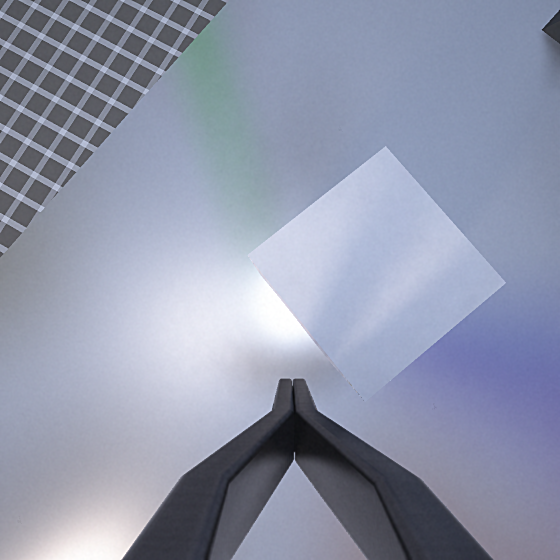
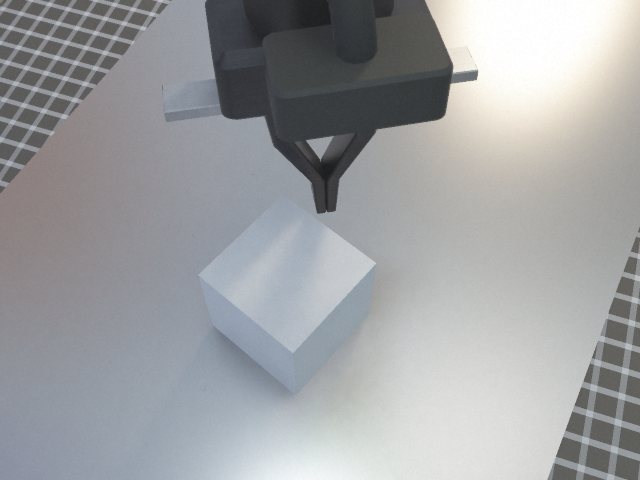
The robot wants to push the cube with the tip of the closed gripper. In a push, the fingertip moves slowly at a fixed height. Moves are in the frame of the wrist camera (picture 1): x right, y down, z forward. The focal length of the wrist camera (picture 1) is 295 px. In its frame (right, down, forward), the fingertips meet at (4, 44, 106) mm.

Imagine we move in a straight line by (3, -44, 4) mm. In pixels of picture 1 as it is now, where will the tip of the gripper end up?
(298, 279)

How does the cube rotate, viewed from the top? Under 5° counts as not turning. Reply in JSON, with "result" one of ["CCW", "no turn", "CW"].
{"result": "CW"}
